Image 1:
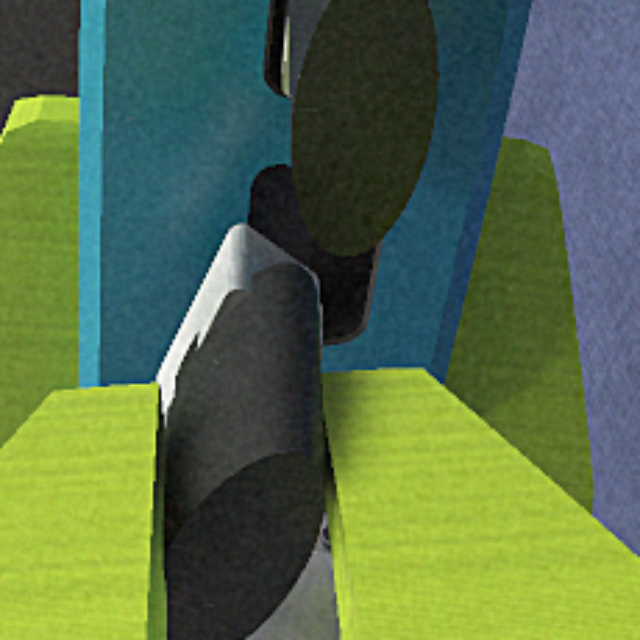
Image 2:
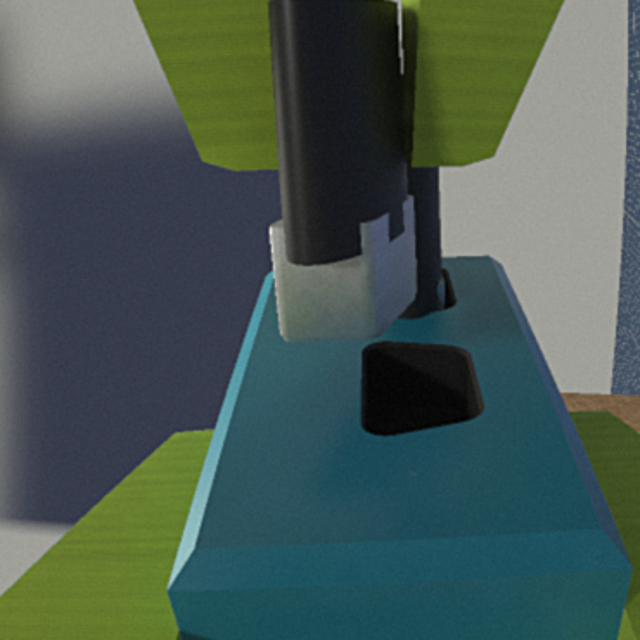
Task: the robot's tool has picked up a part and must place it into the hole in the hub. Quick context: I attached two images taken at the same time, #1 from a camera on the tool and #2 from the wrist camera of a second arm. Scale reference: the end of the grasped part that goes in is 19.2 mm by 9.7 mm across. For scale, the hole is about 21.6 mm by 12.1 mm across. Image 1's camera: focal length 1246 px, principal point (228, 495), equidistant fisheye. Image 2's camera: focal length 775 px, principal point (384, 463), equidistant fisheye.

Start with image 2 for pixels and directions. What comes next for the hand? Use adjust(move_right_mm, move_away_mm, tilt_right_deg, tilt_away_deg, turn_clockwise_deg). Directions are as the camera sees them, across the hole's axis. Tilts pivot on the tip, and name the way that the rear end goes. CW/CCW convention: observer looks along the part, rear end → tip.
adjust(6.5, 0.4, 0, -4, -19)

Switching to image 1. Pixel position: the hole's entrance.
(310, 267)

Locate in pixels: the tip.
(241, 318)

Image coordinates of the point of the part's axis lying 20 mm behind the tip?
(236, 456)

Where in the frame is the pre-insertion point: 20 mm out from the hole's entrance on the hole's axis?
(313, 401)

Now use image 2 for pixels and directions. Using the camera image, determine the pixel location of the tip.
(356, 314)

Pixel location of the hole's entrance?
(419, 381)

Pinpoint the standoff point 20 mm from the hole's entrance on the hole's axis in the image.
(413, 207)

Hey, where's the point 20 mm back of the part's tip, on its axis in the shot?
(345, 126)

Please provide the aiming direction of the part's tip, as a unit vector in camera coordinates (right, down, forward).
[0.05, 0.87, 0.49]

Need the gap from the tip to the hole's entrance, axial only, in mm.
9

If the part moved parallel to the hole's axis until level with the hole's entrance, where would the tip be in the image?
(361, 386)

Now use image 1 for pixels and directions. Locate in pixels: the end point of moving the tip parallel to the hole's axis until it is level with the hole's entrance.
(244, 264)
